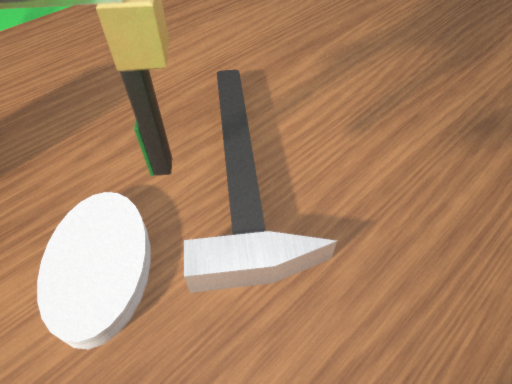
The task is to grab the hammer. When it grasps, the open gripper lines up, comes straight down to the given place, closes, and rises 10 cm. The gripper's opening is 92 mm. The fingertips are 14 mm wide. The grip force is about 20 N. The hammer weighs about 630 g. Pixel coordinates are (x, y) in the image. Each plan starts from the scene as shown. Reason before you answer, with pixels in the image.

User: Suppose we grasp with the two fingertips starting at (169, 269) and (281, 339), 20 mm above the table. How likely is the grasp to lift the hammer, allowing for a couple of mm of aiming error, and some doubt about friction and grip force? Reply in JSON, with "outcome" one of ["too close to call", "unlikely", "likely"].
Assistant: Way in: clear.
The fingers overlap it by 9 mm from their tips.
They only catch its edge, so the first finger pushes it aside.
Answer: {"outcome": "unlikely"}

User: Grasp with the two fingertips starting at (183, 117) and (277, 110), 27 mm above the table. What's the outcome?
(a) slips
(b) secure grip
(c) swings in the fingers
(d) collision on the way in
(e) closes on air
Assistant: Way in: clear.
Between the pads: nothing. They close 5 mm short of it.
Answer: e
